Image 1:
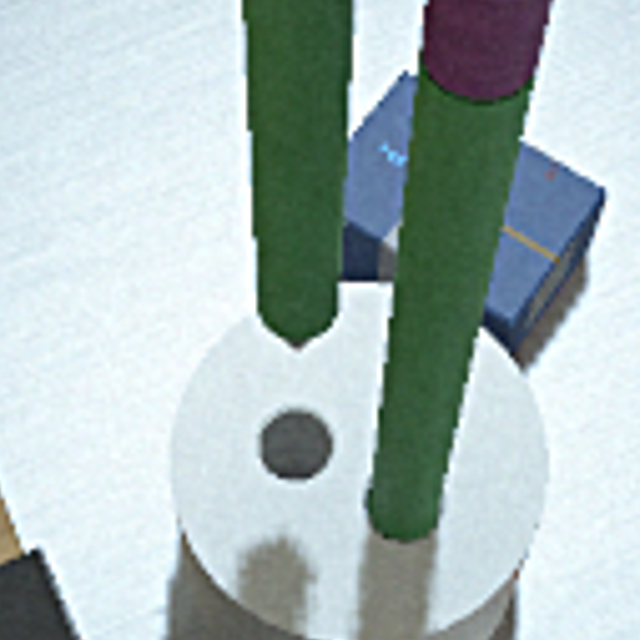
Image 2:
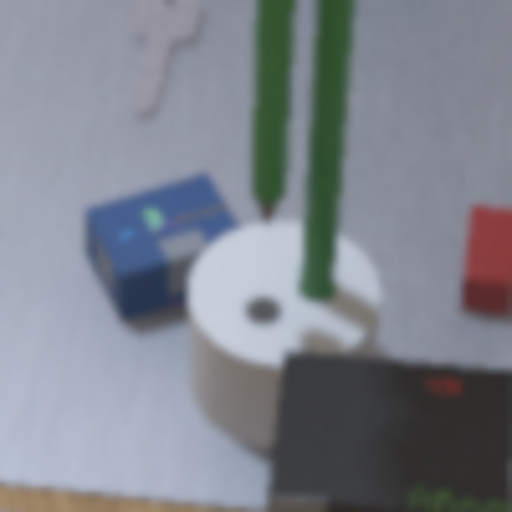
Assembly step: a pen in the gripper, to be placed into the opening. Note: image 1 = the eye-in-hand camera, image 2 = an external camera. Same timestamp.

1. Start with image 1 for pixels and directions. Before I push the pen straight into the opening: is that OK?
Yes. It's lined up and straight, so push it straight in.
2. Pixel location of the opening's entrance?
[295, 444]
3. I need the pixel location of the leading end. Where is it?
[297, 348]
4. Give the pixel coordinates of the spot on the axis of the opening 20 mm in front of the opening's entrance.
[295, 385]
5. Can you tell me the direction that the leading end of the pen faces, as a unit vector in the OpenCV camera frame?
[-0.01, 0.49, 0.87]
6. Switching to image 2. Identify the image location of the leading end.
[267, 225]
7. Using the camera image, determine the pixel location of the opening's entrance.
[263, 310]
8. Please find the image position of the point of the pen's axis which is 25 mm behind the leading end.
[269, 153]
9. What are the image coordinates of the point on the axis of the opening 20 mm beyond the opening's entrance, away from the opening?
[265, 257]
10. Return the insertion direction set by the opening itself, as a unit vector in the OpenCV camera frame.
[0.03, 0.66, 0.75]
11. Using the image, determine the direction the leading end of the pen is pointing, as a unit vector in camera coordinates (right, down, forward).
[0.03, 0.66, 0.75]
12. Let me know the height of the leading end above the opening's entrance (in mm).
31
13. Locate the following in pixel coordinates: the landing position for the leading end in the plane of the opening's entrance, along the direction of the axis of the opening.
[263, 309]
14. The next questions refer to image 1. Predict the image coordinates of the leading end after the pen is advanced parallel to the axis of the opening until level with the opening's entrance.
[297, 443]
